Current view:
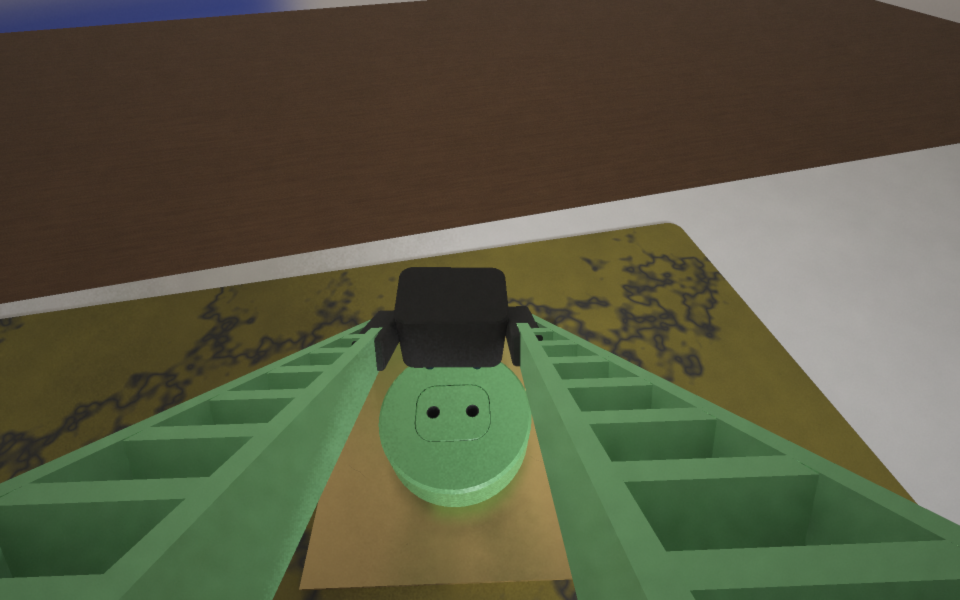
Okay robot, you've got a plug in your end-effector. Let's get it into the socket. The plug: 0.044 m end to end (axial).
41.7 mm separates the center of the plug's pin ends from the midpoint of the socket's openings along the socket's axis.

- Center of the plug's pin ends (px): (453, 365)
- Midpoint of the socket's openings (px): (452, 411)
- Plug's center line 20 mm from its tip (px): (453, 336)
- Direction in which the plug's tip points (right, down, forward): [-0.04, 0.65, 0.76]
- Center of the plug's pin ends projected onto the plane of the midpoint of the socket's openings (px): (459, 410)

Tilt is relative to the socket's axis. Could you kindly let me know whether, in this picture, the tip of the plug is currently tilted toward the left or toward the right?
The tip is tilted toward the left.

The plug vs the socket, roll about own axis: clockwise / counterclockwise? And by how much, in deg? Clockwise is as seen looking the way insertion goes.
0°
